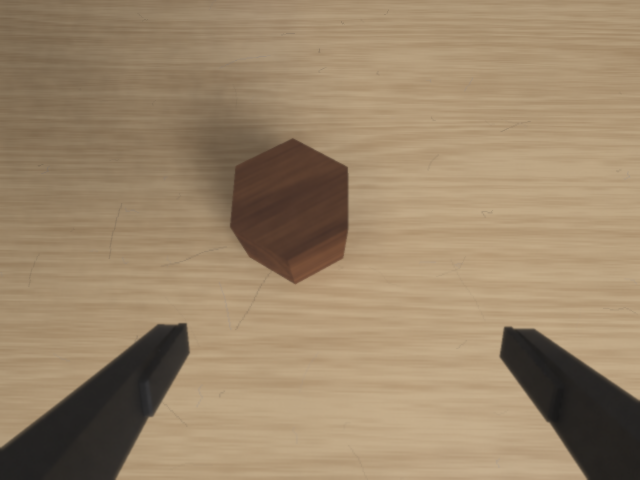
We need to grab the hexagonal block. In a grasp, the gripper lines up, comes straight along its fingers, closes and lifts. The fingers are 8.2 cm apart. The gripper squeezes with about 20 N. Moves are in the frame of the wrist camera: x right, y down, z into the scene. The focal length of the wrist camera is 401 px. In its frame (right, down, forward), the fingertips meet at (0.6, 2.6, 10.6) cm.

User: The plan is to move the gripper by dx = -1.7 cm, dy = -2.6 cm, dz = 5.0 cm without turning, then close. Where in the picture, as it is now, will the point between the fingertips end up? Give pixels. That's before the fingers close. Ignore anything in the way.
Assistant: (291, 241)

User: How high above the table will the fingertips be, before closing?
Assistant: 1.7 cm

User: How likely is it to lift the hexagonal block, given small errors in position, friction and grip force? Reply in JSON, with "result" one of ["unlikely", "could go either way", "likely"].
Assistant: {"result": "likely"}

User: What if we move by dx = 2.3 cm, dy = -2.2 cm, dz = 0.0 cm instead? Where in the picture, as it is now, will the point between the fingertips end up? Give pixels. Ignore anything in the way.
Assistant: (430, 254)
